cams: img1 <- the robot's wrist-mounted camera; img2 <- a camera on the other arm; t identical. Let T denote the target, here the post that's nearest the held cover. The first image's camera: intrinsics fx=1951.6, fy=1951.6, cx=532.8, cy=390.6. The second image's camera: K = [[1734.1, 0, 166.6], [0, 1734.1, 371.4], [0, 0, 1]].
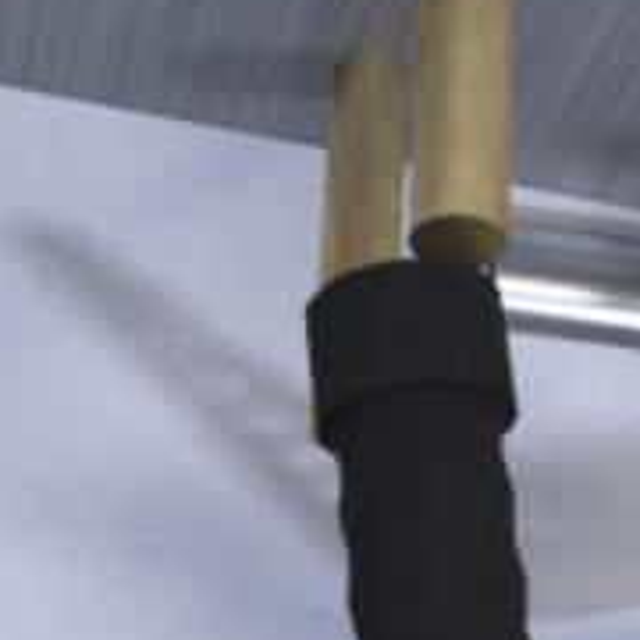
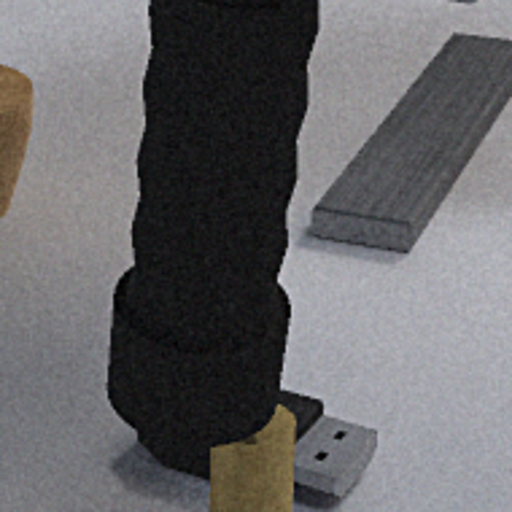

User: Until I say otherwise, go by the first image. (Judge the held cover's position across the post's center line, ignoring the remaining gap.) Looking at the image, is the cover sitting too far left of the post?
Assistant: Yes

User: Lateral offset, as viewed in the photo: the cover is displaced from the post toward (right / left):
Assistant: Left

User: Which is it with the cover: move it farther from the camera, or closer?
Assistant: Move it closer to the camera, 4.3 mm.

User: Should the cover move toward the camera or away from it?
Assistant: toward

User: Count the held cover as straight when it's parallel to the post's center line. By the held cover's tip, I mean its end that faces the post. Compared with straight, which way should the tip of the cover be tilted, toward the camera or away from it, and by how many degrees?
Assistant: Away from the camera, 3.3°

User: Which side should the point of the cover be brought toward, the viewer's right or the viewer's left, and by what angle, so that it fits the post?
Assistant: The viewer's right, 8.0°

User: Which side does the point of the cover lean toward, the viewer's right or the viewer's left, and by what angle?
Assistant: The viewer's left, 8.0°

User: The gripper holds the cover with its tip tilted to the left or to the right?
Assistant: The tip is tilted to the left.
